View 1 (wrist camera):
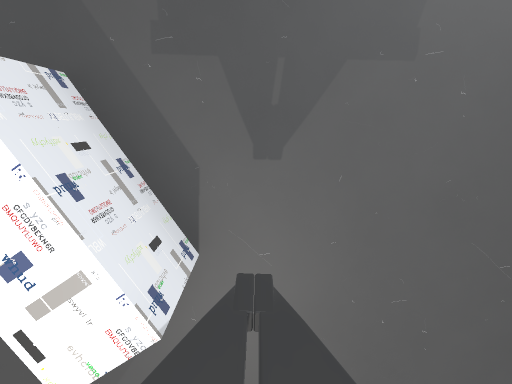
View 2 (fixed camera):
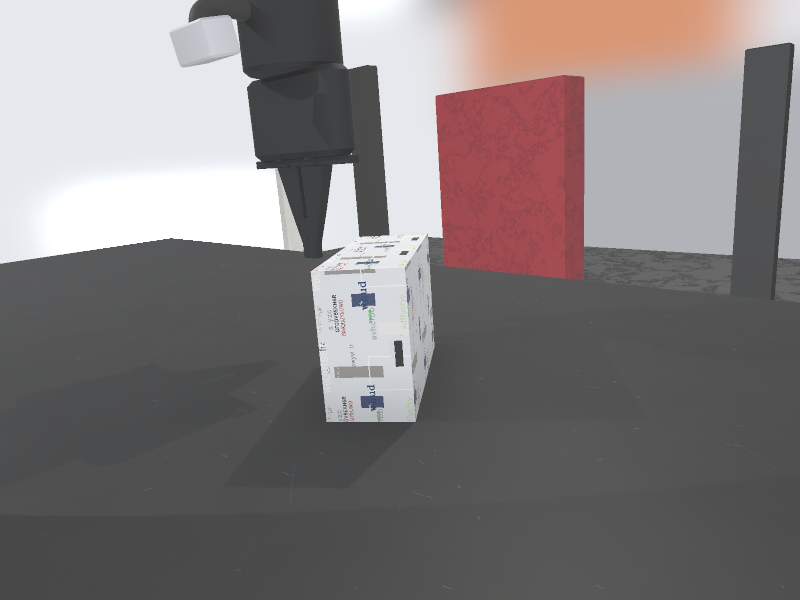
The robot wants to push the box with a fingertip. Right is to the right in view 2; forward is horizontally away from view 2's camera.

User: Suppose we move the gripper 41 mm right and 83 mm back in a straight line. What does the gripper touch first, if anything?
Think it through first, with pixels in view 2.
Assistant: Path of the gripper's tip: (313, 257) to (359, 274)
Height above the table: 74 mm to 74 mm
After 51 mm, a finger hits the box at (348, 244).
Answer: The box
